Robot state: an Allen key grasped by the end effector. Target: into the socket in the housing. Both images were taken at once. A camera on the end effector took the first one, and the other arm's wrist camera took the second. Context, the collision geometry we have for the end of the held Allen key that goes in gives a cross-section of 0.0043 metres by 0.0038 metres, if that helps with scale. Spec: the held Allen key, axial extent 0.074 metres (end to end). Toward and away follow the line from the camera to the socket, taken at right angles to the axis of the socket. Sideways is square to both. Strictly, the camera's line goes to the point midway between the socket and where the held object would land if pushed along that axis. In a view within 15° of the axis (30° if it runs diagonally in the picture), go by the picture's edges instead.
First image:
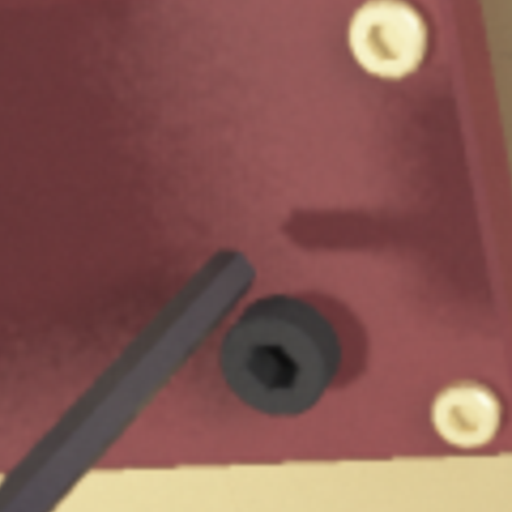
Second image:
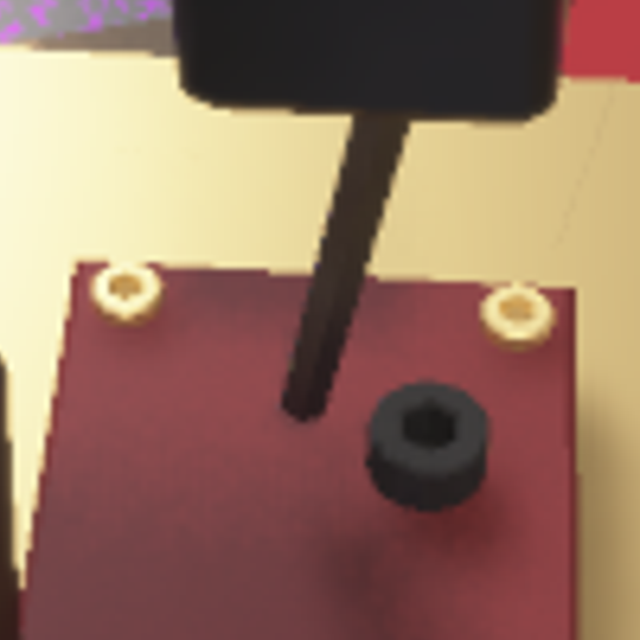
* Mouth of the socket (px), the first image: (271, 369)
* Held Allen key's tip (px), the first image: (236, 267)
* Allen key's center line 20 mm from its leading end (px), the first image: (123, 391)
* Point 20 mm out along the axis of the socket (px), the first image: (196, 473)
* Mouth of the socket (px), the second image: (430, 425)
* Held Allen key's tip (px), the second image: (303, 401)
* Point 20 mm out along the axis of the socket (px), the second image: (450, 262)
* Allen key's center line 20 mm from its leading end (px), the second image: (338, 275)
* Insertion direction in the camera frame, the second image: [0.01, 0.57, 0.82]
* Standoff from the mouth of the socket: 1.9 mm
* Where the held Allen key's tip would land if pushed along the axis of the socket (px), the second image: (302, 415)
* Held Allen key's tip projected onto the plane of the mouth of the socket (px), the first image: (242, 259)
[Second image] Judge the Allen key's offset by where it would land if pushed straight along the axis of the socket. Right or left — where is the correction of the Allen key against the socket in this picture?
Right
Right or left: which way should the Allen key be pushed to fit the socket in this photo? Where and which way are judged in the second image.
It should be pushed to the right.
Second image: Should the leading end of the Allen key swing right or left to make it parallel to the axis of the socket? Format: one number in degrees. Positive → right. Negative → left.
7
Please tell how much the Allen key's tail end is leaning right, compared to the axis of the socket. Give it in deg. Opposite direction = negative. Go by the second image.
7
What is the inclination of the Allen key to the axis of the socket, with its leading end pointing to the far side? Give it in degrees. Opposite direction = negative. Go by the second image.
10
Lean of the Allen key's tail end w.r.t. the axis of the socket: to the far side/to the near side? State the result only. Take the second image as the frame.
Near side
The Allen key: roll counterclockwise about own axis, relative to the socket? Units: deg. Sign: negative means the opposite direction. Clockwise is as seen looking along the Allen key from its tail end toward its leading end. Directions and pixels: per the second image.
-6
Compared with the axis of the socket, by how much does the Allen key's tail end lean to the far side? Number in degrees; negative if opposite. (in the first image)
12
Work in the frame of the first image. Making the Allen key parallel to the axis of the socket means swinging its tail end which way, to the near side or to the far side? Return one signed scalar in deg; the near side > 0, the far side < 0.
12
